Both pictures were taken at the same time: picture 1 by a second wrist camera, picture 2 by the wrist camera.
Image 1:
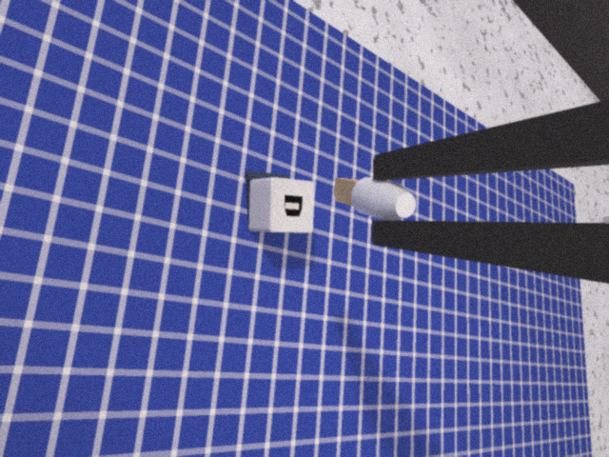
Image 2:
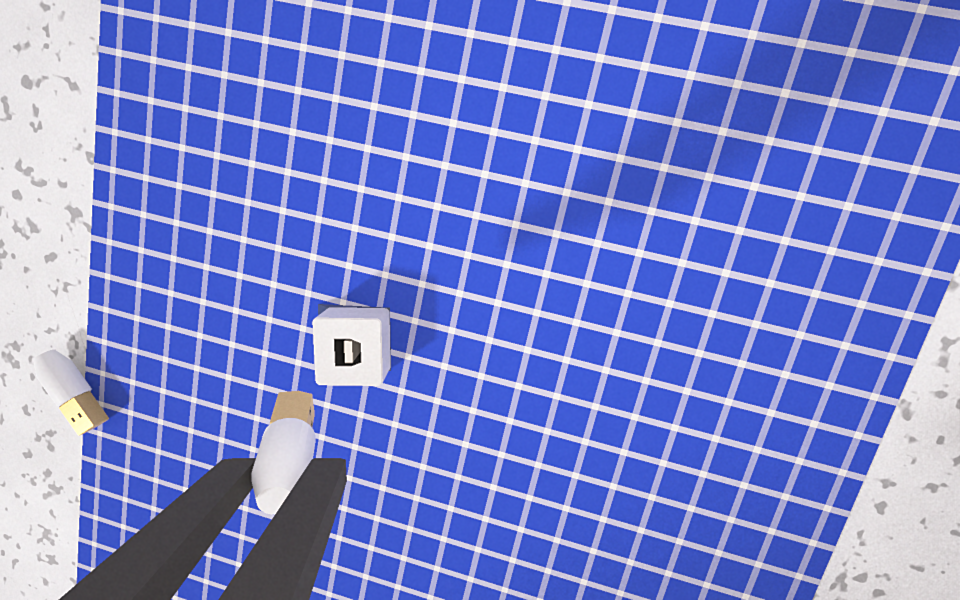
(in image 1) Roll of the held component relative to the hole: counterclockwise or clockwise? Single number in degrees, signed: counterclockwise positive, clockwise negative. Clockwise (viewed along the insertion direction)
1
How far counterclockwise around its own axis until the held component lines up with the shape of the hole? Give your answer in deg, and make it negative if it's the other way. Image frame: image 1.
-1
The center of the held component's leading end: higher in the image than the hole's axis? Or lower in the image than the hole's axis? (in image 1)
higher
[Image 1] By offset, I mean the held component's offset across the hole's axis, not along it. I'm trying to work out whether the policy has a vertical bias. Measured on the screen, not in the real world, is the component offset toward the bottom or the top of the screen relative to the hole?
Top
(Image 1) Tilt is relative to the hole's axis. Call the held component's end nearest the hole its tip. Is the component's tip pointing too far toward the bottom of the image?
No
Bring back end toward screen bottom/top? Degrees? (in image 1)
Toward screen top, 10°
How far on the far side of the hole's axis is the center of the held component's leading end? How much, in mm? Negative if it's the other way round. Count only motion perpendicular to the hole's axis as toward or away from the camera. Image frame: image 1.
-3
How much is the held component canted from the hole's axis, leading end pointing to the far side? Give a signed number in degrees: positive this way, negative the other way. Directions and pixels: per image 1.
13
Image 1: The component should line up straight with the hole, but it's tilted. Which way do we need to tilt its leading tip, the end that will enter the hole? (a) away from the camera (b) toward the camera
b
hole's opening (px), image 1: (293, 205)
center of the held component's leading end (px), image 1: (344, 190)
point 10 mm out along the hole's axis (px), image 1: (310, 205)
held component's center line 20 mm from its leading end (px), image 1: (382, 199)
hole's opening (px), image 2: (347, 352)
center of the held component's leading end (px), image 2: (297, 404)
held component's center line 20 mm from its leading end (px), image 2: (284, 462)
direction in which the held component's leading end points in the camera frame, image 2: [-0.18, -0.40, 0.90]
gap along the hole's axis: 30 mm
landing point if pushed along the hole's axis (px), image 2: (333, 363)
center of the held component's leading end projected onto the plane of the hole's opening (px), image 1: (286, 193)
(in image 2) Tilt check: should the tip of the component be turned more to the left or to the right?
right
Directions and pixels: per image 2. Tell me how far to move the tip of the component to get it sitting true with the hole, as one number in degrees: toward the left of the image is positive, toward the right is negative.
-11°
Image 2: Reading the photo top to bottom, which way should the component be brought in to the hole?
Toward the top
